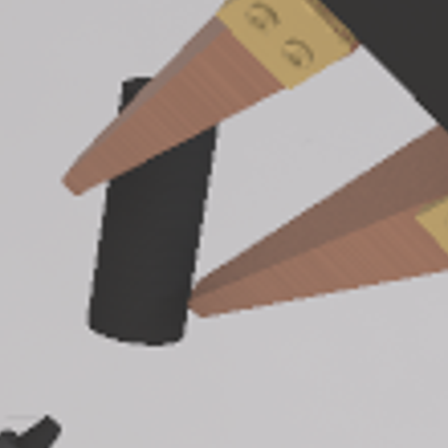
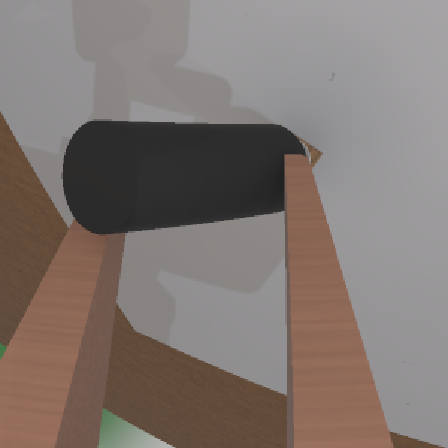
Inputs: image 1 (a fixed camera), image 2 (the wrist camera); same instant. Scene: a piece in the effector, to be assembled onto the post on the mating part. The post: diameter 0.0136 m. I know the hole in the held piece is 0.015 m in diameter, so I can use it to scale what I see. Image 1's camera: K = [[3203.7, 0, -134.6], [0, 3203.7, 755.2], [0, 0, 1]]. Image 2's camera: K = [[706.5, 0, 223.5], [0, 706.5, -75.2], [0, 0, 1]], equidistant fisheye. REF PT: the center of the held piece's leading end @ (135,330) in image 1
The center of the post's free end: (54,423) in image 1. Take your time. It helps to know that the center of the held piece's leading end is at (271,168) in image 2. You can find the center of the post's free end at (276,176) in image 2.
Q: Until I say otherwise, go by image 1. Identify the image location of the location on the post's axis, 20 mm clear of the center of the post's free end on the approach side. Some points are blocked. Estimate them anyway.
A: (126,345)
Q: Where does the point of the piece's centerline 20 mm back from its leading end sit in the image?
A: (151,225)
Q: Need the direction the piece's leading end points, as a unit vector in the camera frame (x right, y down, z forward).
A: [-0.12, 0.90, 0.41]
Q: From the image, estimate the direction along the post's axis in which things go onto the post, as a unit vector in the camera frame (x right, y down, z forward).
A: [-0.65, 0.68, 0.35]
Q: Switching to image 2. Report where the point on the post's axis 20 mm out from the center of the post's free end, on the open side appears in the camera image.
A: (272,183)
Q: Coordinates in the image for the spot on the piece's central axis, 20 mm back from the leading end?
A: (204,173)
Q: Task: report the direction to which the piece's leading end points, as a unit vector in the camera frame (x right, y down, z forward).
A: [0.65, 0.22, 0.73]
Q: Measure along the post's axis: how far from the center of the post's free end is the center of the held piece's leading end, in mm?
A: 22.5 mm
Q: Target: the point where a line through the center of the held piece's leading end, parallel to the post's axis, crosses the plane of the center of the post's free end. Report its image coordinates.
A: (276,163)
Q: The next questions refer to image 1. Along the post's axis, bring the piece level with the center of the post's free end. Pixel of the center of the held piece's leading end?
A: (53,417)
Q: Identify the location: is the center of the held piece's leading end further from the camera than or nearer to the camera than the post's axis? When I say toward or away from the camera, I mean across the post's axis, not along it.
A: Further
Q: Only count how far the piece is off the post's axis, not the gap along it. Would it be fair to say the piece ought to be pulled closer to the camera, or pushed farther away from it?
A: pulled
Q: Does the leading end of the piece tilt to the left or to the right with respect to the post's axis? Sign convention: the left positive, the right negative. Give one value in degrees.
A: -33
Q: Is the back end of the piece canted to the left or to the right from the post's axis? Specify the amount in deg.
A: 33 degrees left
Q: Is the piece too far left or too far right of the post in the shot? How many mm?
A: Left, 0.7 mm
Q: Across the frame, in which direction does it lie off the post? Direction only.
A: left
